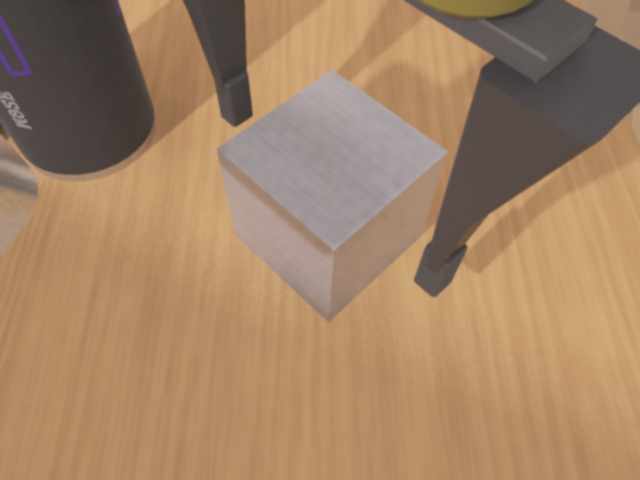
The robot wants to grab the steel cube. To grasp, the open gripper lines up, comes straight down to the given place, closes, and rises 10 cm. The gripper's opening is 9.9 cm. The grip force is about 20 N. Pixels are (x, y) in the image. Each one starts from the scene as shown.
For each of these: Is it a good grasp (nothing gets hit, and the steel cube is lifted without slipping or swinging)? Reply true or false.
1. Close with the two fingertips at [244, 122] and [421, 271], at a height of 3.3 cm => true
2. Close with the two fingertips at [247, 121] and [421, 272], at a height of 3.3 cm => true
